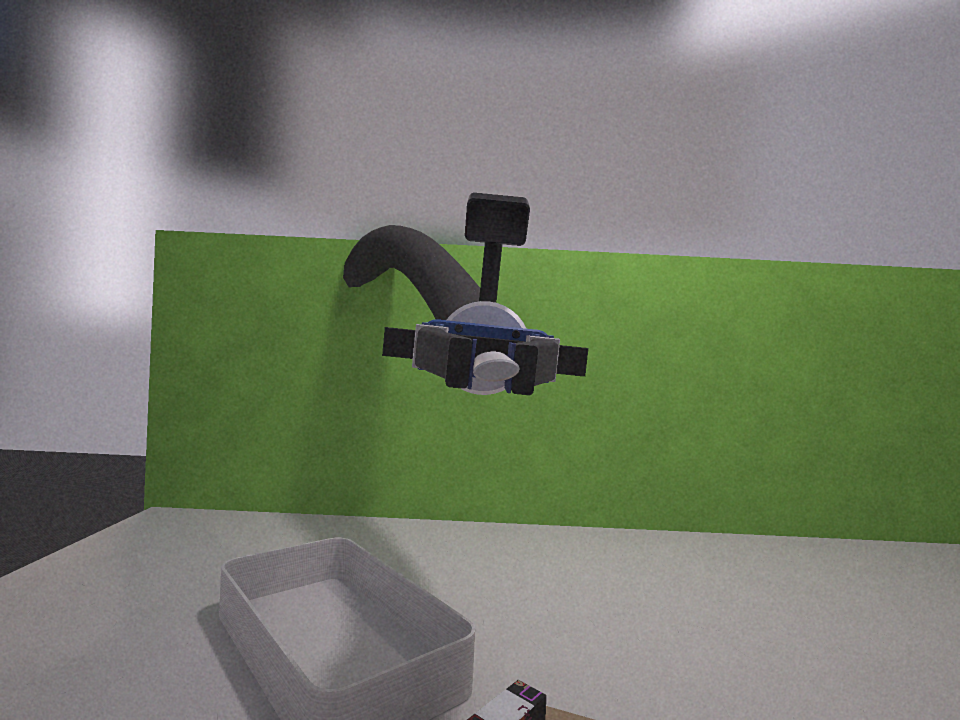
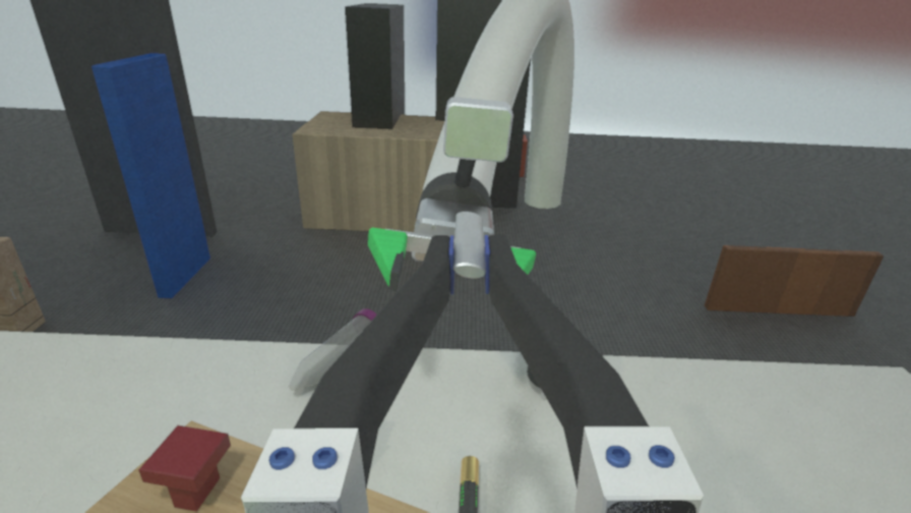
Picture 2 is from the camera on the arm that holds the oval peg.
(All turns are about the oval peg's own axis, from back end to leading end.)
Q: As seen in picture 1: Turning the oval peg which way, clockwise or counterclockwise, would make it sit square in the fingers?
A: Clockwise

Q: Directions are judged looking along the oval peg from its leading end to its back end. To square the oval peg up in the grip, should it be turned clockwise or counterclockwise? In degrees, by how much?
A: Clockwise, 11 deg

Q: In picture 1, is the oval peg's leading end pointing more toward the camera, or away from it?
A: Toward

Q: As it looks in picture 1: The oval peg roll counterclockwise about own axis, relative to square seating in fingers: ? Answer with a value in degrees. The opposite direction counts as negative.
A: 11

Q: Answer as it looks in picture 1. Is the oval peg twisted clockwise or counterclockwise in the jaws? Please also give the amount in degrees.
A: Counterclockwise, 11 deg
